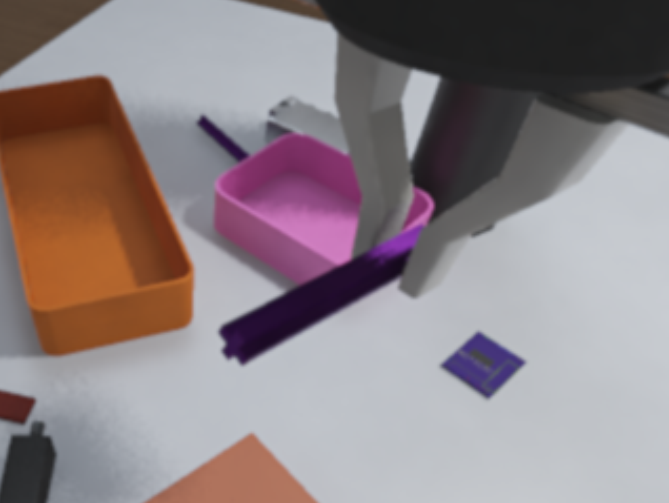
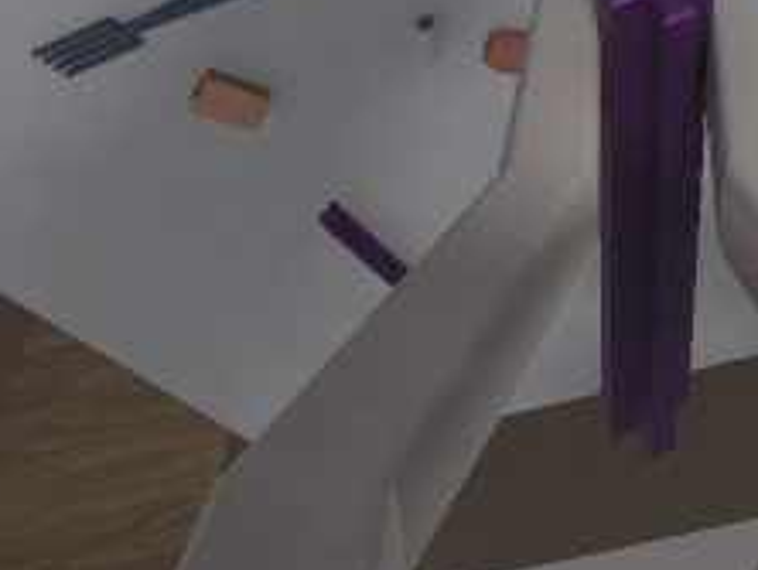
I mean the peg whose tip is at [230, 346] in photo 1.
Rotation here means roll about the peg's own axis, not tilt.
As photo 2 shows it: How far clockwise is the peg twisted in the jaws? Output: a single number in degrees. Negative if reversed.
-23
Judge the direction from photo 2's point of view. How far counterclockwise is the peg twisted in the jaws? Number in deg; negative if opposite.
23
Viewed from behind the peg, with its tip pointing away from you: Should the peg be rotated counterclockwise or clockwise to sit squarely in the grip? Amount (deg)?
23 degrees clockwise
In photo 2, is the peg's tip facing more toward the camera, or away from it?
away
